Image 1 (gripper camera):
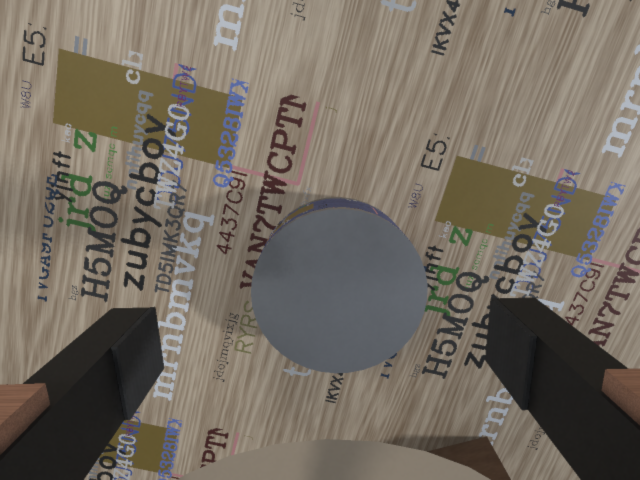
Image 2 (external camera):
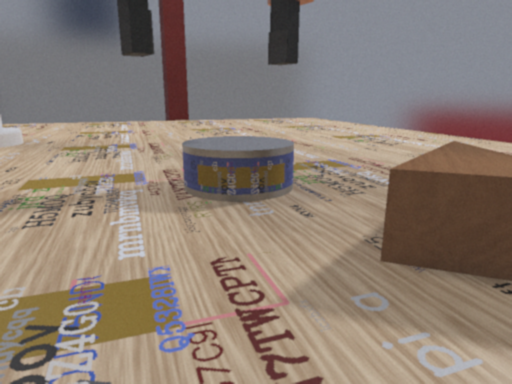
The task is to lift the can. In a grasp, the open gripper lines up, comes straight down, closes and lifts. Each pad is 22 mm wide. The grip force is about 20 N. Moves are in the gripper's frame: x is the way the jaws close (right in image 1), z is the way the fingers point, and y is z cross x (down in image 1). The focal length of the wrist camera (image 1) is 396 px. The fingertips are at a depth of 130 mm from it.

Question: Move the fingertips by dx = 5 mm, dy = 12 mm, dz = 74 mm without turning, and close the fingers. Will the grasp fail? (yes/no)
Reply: no
